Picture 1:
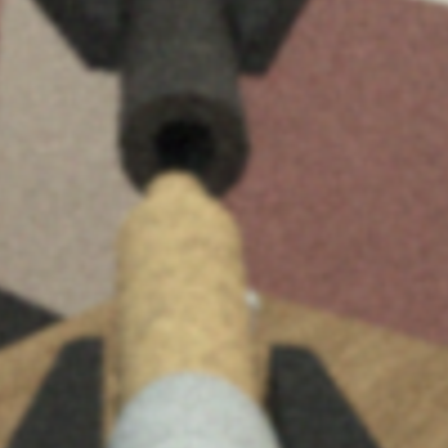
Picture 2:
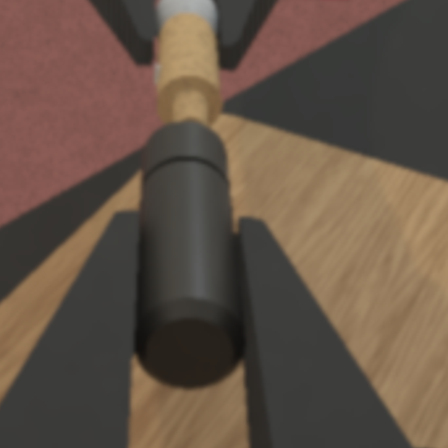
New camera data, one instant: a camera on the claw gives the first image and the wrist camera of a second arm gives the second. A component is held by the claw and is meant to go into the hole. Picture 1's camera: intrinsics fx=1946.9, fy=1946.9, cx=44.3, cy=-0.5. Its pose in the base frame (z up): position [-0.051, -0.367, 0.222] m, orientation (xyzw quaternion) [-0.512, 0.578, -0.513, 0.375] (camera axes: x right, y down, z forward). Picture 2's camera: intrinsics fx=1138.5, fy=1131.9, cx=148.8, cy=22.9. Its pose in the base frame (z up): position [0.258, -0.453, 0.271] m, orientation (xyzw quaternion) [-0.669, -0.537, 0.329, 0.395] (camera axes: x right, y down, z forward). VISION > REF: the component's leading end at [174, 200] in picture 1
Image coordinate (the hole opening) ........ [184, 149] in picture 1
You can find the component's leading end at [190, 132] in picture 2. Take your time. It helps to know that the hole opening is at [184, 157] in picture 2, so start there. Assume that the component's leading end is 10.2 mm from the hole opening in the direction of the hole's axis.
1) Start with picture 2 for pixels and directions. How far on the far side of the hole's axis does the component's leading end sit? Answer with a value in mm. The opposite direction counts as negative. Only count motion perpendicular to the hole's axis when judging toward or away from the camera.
+1.1
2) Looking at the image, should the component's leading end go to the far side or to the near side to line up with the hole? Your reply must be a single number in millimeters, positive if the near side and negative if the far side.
+1.1
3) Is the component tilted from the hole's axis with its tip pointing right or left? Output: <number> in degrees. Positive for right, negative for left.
0
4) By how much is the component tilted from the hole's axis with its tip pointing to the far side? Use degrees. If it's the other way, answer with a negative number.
0
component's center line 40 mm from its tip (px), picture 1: [189, 429]
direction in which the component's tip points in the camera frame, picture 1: [0.04, -0.31, 0.95]
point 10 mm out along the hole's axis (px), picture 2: [183, 127]
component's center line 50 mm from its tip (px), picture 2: [186, 19]
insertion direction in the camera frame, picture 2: [-0.02, 0.37, -0.93]
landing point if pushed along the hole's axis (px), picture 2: [191, 163]
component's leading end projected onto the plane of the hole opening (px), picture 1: [172, 158]
